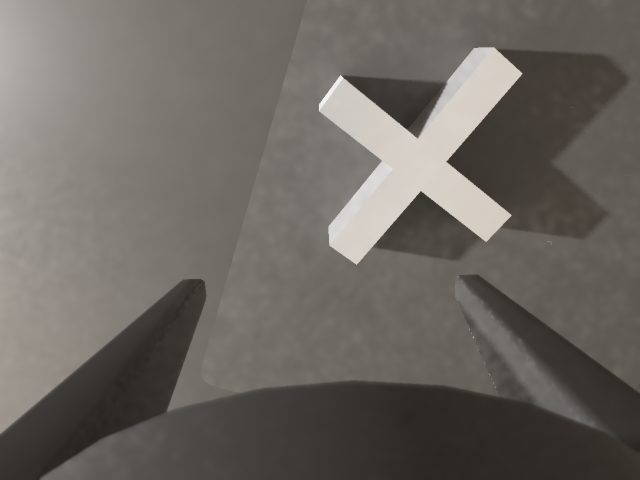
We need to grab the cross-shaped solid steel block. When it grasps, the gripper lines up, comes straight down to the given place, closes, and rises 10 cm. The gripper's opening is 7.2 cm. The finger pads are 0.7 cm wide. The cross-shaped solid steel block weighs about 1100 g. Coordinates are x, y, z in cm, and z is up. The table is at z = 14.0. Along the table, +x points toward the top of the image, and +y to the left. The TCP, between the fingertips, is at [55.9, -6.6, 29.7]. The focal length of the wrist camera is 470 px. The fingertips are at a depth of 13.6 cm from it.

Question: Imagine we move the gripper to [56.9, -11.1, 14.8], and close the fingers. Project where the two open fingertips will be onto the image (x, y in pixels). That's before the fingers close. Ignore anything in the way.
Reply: [340, 152] and [465, 149]

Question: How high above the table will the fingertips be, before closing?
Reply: 0.8 cm

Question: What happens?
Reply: It's held firmly, and lifts cleanly.
